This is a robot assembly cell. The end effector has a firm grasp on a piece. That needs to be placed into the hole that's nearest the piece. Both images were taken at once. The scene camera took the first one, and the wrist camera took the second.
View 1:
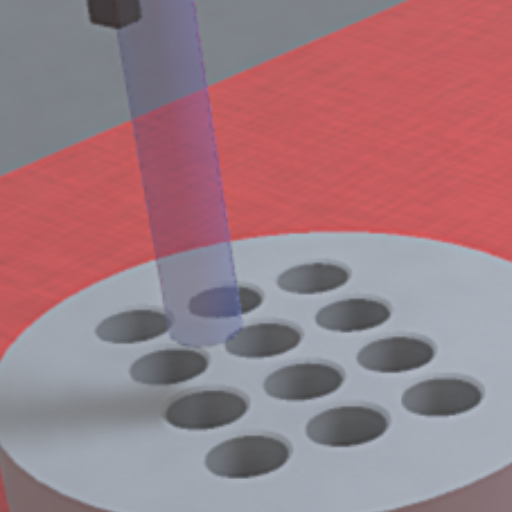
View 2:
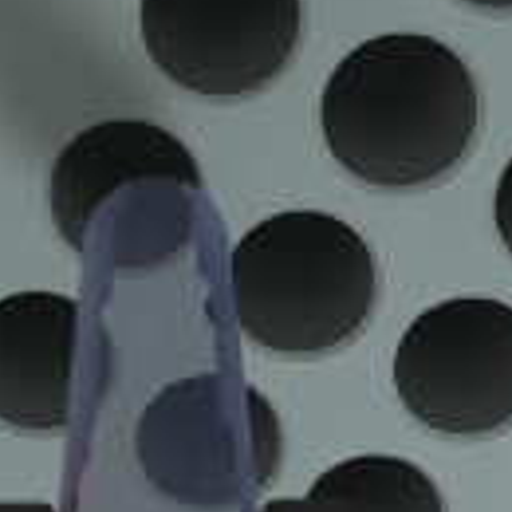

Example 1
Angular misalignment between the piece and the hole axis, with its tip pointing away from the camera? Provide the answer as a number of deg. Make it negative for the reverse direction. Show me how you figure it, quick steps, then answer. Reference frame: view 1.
Tip at (206, 331)
50 mm back along its center line: (172, 123)
If it were straight, that would be at (176, 123)
The difference has a component of 1.2 px further from the camera
At about 1.78 px/mm, that's 1.2 / 1.78 = 0.7 mm
Its tail end leans asin(0.7 / 50) = 1° that way, so its tip points nearer to the camera
Answer: -1

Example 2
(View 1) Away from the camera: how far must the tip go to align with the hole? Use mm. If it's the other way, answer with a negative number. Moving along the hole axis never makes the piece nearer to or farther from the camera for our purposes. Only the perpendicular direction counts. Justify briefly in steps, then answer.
View 1: tip at (206, 331), hole at (205, 407)
View 2: tip at (156, 246), hole at (125, 198)
Let g be the gap along the axis, d the offset away from view 1's camera, and s the offset to the right in view 1
s ≈ 2.5 mm
In view 1 it looks 16.7 mm out along the axis: 0.87 g + 0.49 d = 16.7
In view 2 it looks 5.2 mm out along the axis: 0.3 g - 0.7 d + 0.65 s = 5.2
Solving: g = 17.8 mm, d = 2.5 mm
Answer: -2.5

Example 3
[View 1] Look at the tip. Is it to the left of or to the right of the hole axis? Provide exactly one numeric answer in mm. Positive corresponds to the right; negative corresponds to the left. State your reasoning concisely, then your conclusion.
Tip at (206, 331), hole at (205, 407)
Gap along the axis ≈ 17.8 mm
Pushed straight in, it lands at (216, 400)
Its miss has a component of 11.3 px to the right
Scale that way ≈ 4.45 px/mm
Offset = 11.3 / 4.45 = 2.5 mm
Answer: 2.5
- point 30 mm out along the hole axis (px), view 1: (188, 290)
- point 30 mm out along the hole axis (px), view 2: (123, 283)
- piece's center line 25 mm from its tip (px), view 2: (157, 320)
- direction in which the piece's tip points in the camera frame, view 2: [-0.01, -0.45, 0.89]
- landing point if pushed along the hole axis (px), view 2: (155, 197)
